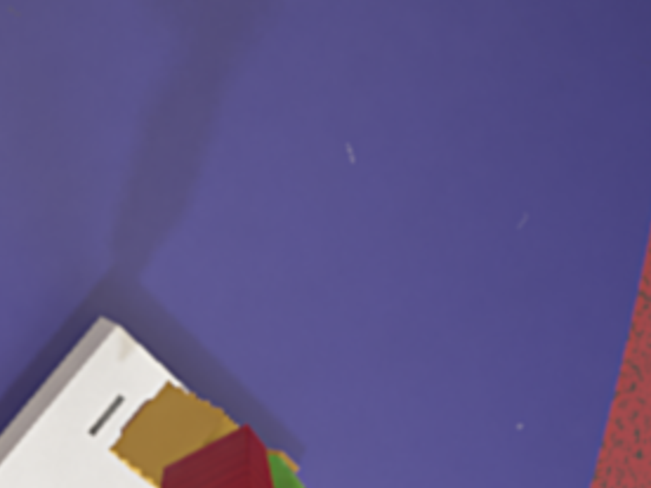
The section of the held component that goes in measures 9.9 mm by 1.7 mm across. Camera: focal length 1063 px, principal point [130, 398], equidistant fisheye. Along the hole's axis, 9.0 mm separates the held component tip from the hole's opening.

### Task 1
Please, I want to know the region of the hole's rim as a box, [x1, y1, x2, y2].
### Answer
[87, 393, 126, 437]

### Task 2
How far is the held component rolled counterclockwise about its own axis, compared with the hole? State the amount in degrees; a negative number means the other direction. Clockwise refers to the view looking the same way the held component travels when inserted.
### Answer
-1

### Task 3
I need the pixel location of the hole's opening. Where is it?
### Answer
[106, 415]

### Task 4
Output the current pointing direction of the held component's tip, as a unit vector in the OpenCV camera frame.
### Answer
[-0.41, -0.26, 0.87]

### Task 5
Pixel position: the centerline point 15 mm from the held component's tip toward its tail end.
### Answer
[169, 438]

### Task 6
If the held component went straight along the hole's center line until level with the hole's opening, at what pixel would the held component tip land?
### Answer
[116, 403]

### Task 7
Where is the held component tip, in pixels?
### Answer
[134, 415]

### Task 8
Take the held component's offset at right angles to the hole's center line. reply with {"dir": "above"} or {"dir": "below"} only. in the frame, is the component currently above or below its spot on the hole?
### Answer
{"dir": "above"}

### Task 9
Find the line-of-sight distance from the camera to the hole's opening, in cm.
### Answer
21.5 cm
